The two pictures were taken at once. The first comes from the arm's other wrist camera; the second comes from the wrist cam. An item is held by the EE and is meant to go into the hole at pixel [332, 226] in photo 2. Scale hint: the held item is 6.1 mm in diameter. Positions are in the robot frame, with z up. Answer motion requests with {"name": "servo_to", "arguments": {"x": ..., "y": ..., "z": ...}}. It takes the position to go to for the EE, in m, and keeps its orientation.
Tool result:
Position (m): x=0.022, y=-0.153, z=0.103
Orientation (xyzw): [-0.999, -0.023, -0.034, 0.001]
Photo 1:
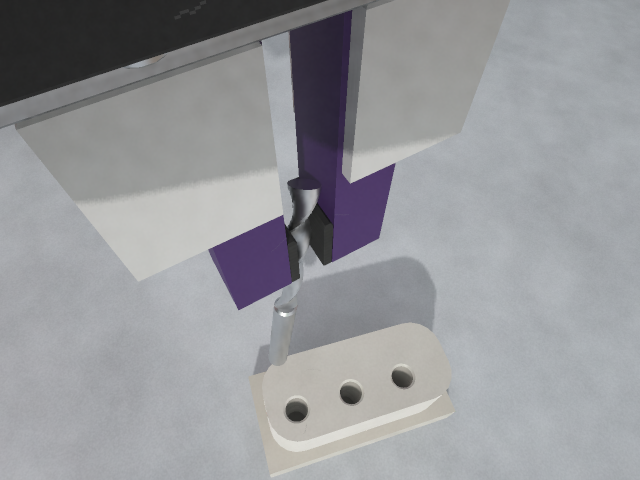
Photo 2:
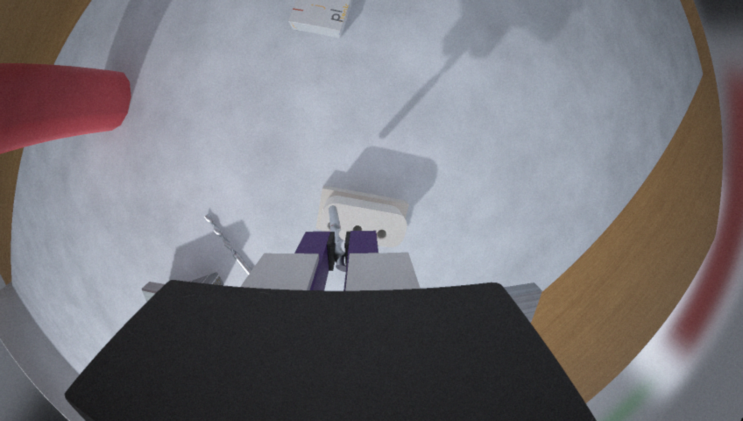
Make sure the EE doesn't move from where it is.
{"name": "servo_to", "arguments": {"x": 0.022, "y": -0.153, "z": 0.103}}
